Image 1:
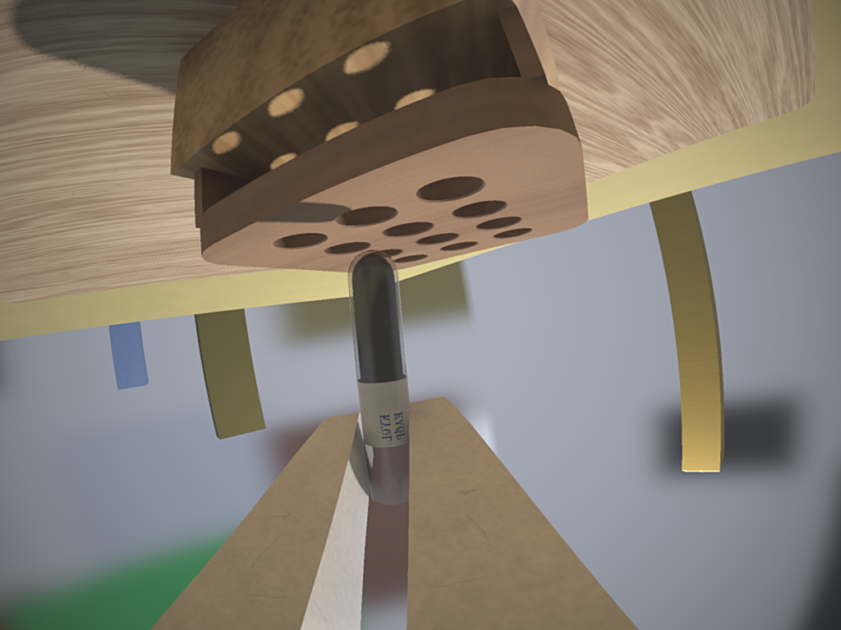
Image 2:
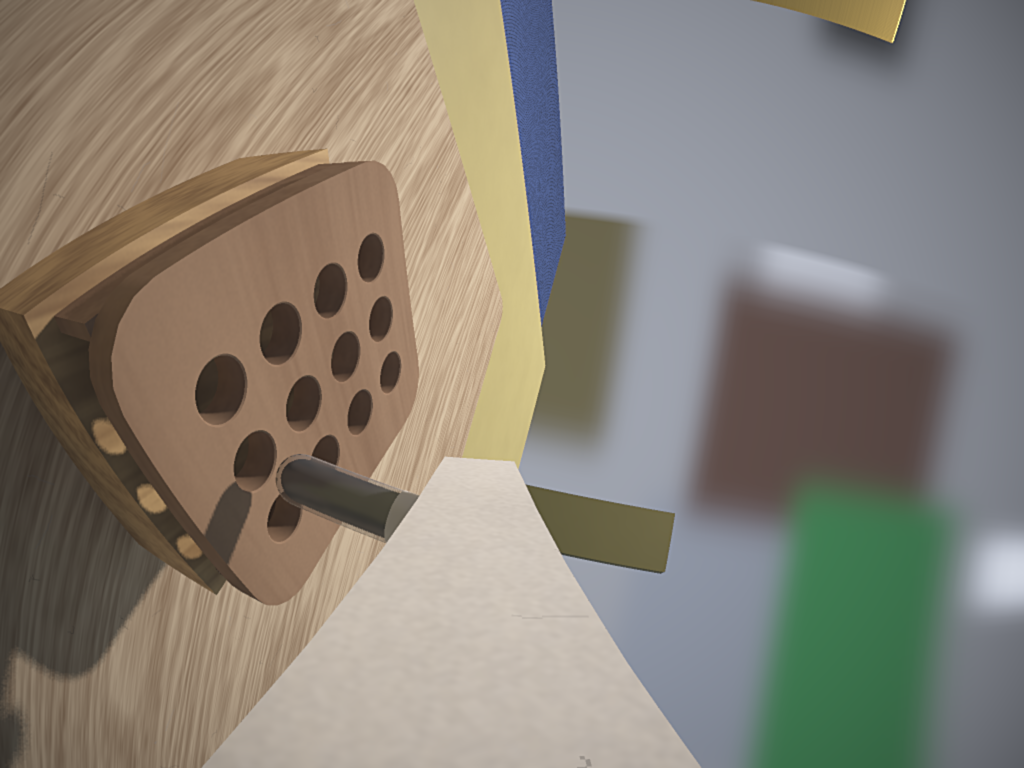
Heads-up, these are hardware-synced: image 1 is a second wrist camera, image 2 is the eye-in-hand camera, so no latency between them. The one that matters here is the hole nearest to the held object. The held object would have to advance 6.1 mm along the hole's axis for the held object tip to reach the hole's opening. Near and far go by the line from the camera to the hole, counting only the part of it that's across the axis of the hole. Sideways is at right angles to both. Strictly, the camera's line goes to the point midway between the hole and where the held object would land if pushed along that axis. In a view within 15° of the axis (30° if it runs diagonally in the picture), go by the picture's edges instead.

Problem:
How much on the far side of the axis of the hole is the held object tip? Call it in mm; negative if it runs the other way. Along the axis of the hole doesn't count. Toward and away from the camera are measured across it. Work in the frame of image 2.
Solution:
0.0
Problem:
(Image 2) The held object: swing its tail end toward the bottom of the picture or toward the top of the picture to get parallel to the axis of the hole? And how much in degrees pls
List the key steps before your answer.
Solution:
Tip at (281, 471)
20 mm back along its center line: (383, 512)
If it were straight, that would be at (382, 504)
The difference has a component of 7.0 px toward the bottom of the picture
At about 6.44 px/mm, that's 7.0 / 6.44 = 1.1 mm
Its tail end leans asin(1.1 / 20) = 3° that way, so its tip points toward the top of the picture
So: 3° up
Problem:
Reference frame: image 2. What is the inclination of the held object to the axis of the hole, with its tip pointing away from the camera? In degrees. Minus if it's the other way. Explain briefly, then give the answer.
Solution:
If it were straight, the held object would be seen about 53° from end-on
It's seen about 57° from end-on
Its tail end leans 57 - 53 = 4° further from the camera, so its tip points nearer to the camera
So: -4
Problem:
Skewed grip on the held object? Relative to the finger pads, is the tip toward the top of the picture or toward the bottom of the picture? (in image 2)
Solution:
up
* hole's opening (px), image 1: (366, 217)
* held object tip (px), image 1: (371, 250)
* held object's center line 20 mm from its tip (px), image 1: (380, 365)
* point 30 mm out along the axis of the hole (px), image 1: (394, 386)
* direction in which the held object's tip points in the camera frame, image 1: [-0.09, -1.00, 0.00]
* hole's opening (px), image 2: (256, 462)
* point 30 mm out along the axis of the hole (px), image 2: (405, 511)
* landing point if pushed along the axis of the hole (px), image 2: (256, 462)
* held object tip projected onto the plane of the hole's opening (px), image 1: (365, 217)
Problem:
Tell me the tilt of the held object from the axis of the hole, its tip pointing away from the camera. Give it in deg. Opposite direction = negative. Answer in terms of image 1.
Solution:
-2
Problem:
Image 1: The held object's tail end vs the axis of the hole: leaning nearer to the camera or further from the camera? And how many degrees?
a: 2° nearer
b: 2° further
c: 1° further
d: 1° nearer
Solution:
b
